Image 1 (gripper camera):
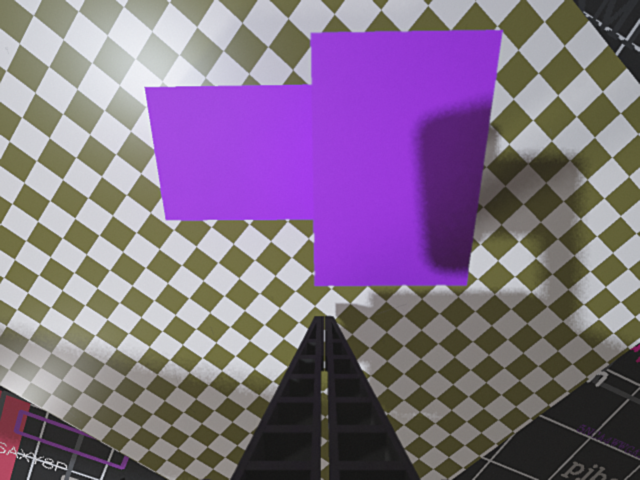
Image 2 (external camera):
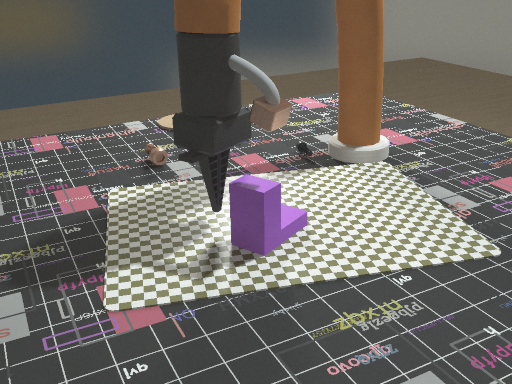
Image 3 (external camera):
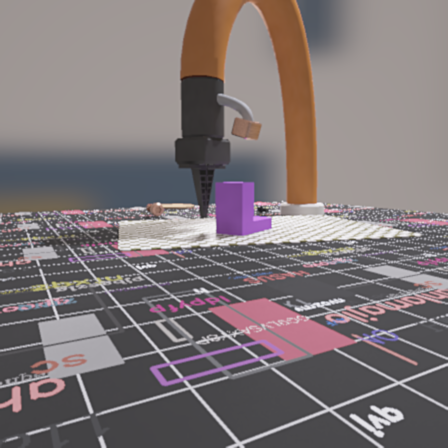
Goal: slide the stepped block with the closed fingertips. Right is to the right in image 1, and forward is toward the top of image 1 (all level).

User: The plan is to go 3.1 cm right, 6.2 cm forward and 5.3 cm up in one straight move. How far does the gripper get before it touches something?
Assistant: About 5.3 cm
